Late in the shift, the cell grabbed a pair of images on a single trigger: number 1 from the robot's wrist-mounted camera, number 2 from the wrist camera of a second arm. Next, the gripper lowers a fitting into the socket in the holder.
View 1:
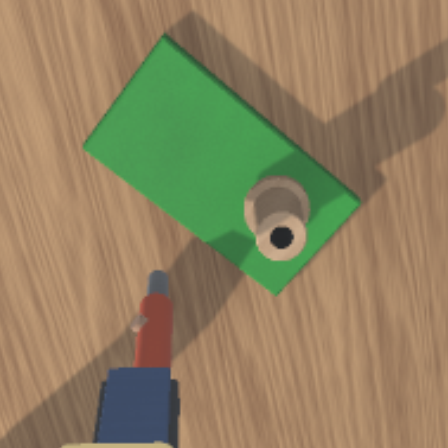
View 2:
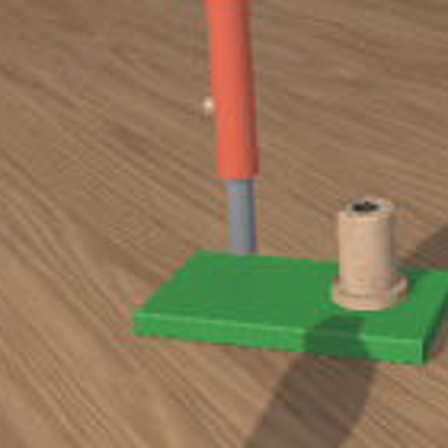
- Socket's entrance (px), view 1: (281, 237)
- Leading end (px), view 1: (158, 278)
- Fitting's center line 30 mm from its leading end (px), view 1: (154, 339)
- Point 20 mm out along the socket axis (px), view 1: (288, 274)
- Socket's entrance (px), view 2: (365, 207)
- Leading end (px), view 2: (244, 251)
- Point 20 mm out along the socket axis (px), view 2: (362, 113)
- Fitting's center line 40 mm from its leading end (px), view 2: (229, 42)
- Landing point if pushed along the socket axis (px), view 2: (244, 253)
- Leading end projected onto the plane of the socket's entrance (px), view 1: (158, 278)
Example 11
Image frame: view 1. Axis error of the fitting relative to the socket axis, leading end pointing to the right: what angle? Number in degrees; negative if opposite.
0
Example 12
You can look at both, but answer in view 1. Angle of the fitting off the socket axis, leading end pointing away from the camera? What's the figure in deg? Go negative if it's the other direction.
0
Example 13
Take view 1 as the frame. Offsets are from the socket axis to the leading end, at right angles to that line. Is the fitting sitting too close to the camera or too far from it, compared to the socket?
Too far
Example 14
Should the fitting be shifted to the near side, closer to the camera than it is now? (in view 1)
Yes
